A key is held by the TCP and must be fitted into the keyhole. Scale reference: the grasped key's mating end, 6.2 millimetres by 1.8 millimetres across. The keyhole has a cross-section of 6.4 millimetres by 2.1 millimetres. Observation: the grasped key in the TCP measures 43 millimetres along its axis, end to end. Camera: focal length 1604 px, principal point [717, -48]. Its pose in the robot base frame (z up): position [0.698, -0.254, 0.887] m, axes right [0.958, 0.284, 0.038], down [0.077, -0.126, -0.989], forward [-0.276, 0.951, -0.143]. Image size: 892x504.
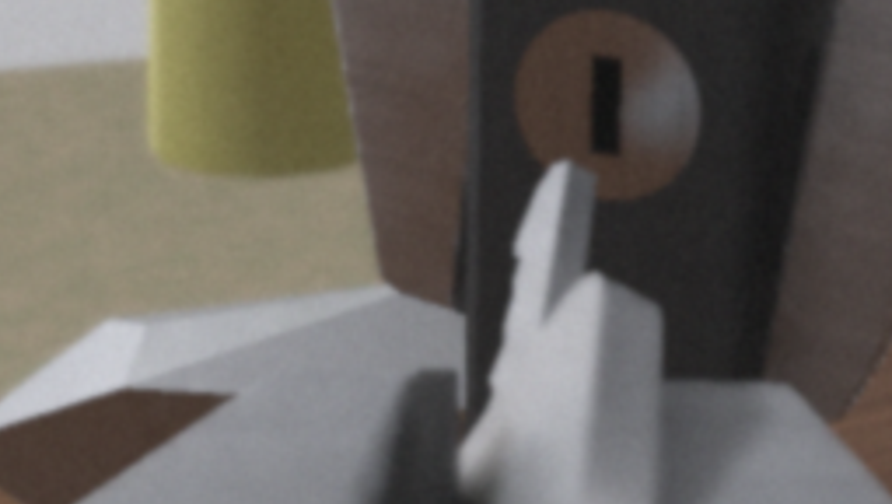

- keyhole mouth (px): [606, 105]
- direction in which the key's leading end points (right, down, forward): [-0.01, -0.35, 0.94]
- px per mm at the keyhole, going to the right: 15.3
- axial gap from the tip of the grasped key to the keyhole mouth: 7.0 mm
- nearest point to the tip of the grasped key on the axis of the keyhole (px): [563, 141]
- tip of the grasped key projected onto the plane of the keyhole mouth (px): [602, 146]
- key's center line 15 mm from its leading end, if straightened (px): [444, 286]
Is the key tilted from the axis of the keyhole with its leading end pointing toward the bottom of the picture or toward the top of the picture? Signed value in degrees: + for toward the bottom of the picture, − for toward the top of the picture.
-8
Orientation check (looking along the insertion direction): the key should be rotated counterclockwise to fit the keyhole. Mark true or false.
True
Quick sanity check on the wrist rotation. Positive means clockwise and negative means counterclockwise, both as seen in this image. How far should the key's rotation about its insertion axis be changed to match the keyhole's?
-30°
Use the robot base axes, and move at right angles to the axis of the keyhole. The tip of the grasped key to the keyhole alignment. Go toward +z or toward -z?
+z
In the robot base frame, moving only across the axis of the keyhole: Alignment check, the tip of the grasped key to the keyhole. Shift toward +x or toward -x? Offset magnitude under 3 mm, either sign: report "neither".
neither
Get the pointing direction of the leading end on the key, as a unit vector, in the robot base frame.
[-0.29, 0.93, 0.21]
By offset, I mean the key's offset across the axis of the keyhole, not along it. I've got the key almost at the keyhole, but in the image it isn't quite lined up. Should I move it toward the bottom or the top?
top
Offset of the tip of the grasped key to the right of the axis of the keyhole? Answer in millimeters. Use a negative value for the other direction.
-0.3
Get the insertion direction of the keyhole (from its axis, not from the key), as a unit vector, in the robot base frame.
[0.00, 1.00, 0.08]
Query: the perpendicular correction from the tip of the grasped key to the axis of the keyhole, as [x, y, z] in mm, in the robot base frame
[0.3, -0.2, 2.7]
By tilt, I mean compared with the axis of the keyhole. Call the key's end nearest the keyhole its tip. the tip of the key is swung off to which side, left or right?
left
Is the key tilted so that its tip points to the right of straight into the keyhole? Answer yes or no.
no
